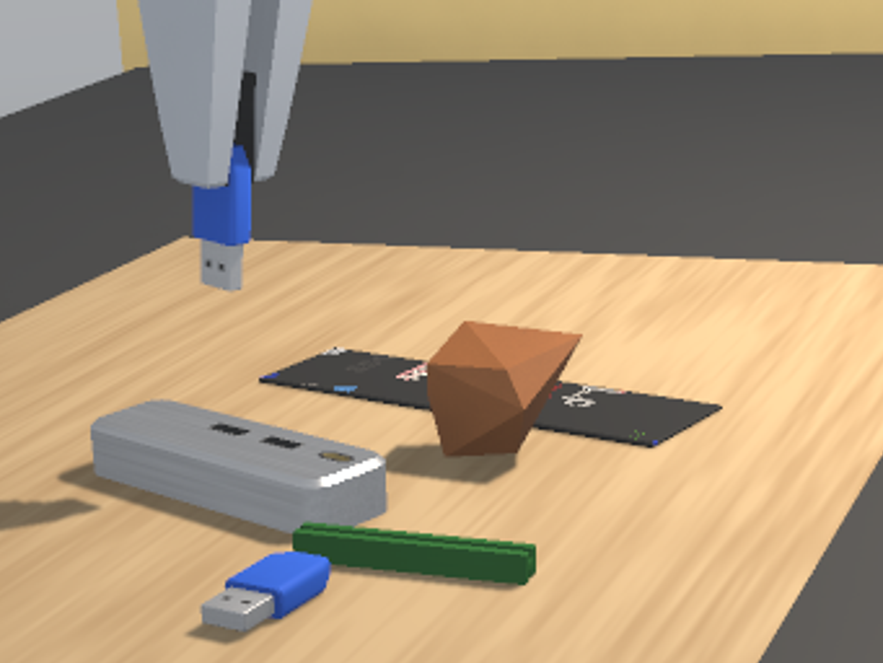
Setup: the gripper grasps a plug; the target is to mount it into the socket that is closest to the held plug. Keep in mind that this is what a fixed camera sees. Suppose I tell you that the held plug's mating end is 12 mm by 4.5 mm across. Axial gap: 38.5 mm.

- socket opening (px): [229, 429]
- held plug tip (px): [221, 286]
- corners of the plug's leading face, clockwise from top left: [199, 283], [212, 280], [242, 289], [229, 291]
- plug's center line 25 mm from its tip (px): [221, 188]
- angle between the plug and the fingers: 0°
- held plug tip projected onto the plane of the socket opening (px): [231, 428]
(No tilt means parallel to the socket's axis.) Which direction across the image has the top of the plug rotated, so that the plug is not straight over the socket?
Right
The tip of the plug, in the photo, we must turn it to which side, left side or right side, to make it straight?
right
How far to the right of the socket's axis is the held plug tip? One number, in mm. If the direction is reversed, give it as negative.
+0.7
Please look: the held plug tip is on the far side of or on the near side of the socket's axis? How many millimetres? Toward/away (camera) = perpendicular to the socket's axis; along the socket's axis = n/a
Can't tell exactly from this view: somewhere between 4.0 mm to the near side and 6.0 mm to the far side. A closer look or another angle would help.
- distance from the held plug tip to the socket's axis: 0.9 mm
